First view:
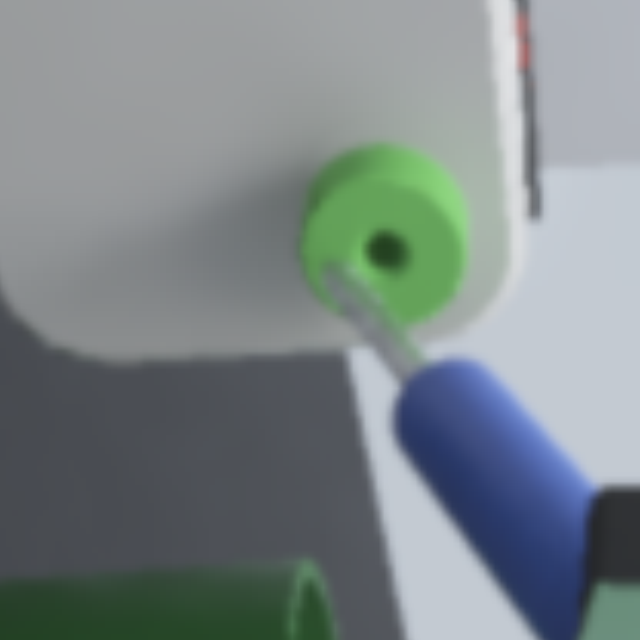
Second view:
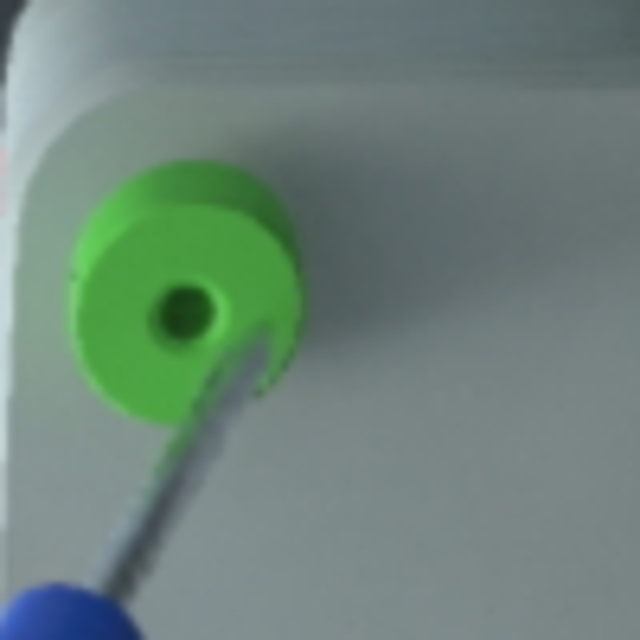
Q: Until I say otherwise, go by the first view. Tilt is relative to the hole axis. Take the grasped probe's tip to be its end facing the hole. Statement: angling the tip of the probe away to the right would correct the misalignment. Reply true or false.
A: true
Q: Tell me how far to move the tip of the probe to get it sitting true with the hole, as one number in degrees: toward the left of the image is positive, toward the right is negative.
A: -17°
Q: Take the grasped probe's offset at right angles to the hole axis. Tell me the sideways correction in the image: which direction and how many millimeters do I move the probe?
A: Right, 6 mm
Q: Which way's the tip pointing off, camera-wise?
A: Away from the camera.
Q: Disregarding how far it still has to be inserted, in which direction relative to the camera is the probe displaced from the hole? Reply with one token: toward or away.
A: away
